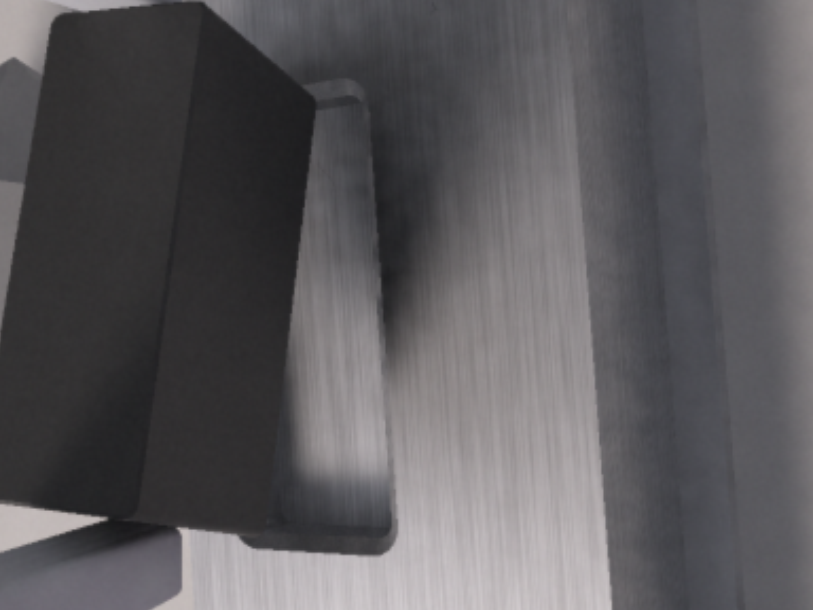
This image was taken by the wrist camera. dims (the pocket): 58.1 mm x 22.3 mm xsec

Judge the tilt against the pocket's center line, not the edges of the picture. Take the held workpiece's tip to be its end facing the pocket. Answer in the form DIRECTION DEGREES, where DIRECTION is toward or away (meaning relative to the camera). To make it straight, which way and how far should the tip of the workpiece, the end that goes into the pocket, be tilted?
toward 9
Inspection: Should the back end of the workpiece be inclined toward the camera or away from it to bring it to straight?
The back end should be inclined 9° away from the camera.
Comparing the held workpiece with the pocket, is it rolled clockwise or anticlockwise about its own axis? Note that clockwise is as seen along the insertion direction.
clockwise
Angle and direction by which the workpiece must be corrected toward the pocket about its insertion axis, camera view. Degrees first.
4° counterclockwise
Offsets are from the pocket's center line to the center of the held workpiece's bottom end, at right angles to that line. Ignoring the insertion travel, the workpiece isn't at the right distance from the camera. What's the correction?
Bring it closer to the camera.
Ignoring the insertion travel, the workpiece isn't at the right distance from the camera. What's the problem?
It's too far from the camera.
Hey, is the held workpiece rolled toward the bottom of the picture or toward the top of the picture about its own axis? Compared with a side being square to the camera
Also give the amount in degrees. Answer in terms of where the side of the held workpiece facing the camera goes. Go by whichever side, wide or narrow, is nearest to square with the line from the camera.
19 degrees up
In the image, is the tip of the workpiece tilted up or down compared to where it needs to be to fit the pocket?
down
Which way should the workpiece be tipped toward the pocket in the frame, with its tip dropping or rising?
rising
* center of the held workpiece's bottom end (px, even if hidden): (219, 306)
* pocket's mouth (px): (297, 319)
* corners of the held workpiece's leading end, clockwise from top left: (180, 104), (316, 97), (263, 534), (122, 517)
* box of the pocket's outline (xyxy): [216, 91, 385, 541]
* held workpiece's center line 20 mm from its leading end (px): (139, 270)
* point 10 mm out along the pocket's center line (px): (254, 322)
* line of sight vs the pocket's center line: 34 degrees
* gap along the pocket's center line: 0.0105 m
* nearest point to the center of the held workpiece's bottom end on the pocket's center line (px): (252, 323)
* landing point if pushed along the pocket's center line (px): (265, 303)
